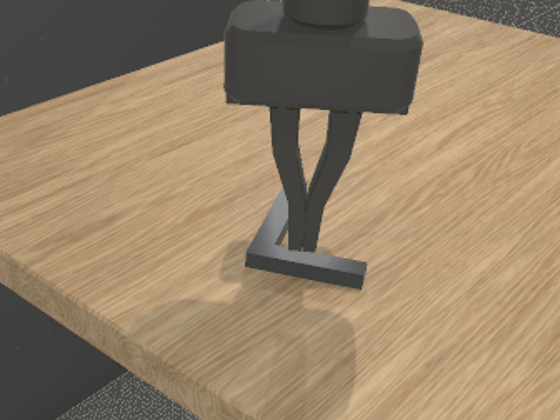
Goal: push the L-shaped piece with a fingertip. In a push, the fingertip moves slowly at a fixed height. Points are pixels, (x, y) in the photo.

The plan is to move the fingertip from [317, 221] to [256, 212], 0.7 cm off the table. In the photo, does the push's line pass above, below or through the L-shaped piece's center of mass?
Above it

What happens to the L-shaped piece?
It slides, and turns counterclockwise by about 25° (seen from above).
